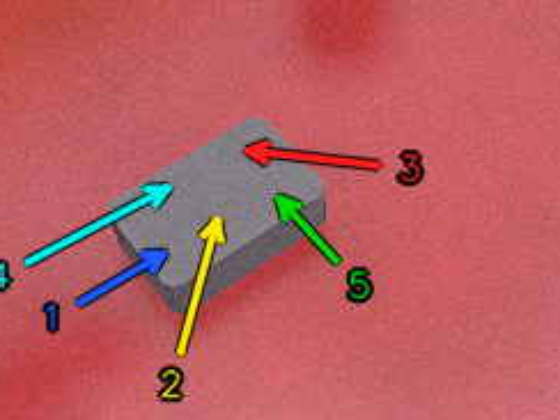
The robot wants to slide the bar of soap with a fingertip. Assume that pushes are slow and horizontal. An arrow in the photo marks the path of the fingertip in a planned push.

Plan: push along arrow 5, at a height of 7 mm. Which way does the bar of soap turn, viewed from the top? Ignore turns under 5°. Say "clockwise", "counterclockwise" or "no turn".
counterclockwise
